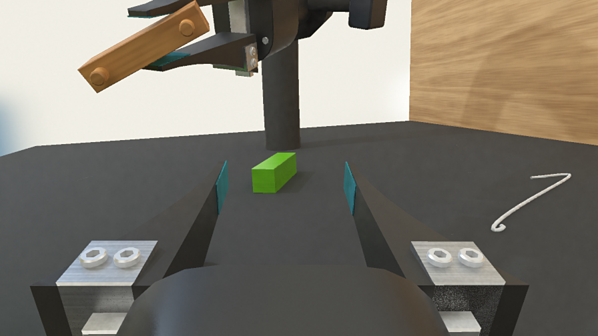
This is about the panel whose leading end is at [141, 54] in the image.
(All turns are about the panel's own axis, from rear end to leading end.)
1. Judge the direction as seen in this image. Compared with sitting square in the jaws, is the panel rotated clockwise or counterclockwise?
counterclockwise
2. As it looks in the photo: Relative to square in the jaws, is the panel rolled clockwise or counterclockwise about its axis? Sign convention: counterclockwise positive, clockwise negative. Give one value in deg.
24
